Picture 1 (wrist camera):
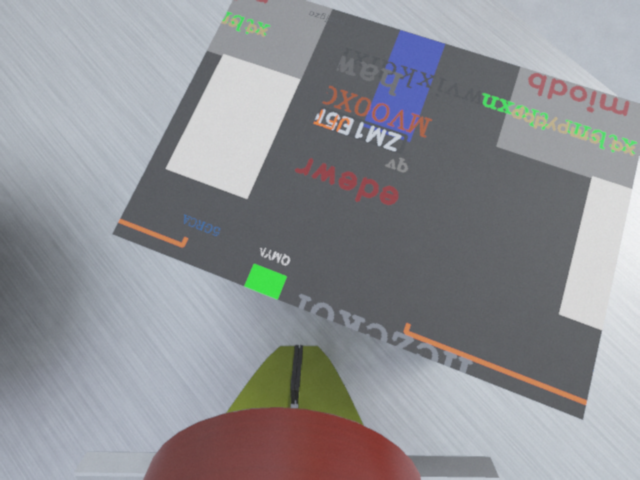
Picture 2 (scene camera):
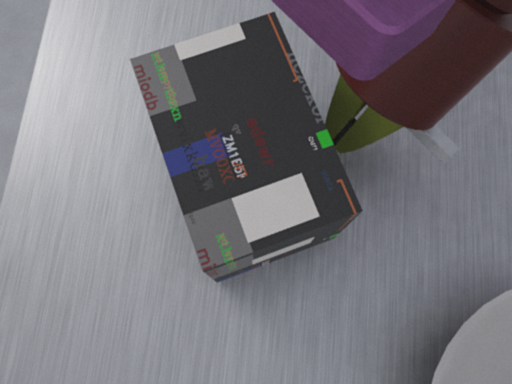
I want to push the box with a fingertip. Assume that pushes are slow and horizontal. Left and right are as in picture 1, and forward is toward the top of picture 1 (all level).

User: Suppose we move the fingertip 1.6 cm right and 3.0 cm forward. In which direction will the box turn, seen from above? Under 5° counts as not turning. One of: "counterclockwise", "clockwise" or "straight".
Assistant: straight
